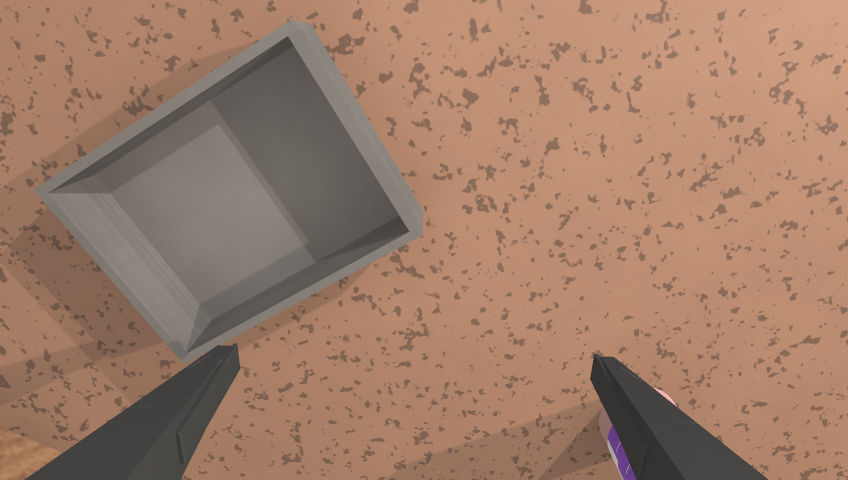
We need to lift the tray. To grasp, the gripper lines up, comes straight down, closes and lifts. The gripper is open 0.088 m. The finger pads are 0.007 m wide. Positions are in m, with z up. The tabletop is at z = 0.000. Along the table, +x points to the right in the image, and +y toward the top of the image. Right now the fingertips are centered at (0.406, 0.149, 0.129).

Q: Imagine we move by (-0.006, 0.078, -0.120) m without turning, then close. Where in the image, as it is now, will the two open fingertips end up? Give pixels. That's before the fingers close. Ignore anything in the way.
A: (299, 29) and (512, 37)

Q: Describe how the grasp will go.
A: A finger hits the tray on the way in.

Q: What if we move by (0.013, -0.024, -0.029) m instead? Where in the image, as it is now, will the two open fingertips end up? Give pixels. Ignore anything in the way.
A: (318, 369) and (596, 377)

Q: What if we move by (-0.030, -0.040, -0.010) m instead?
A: (164, 451) and (463, 460)
